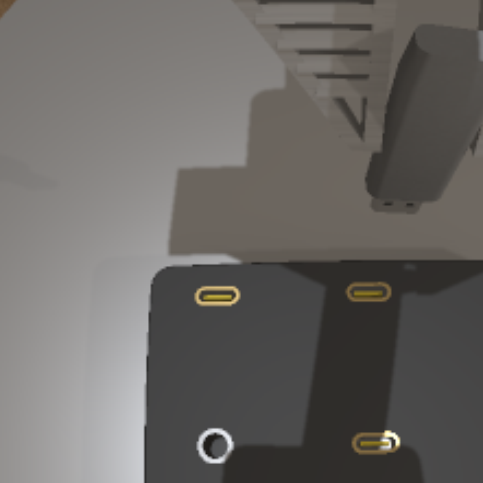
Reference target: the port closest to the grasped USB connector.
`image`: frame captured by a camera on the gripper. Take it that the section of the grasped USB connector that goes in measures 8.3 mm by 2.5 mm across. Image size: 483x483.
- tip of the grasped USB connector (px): [394, 207]
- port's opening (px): [369, 292]
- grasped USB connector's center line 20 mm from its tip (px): [422, 140]
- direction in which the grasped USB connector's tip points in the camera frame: [-0.06, 0.24, 0.97]
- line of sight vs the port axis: 19.7 degrees
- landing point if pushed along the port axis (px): [371, 287]
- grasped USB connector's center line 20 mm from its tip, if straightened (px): [413, 140]

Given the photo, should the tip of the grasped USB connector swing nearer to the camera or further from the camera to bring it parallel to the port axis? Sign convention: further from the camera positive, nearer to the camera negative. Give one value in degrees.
1.1

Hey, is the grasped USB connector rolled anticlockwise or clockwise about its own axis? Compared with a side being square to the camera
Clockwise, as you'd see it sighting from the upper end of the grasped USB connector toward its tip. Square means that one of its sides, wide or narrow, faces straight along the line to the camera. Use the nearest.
anticlockwise

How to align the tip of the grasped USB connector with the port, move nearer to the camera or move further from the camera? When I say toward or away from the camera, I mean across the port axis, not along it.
nearer

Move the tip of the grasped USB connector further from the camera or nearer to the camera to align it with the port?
nearer
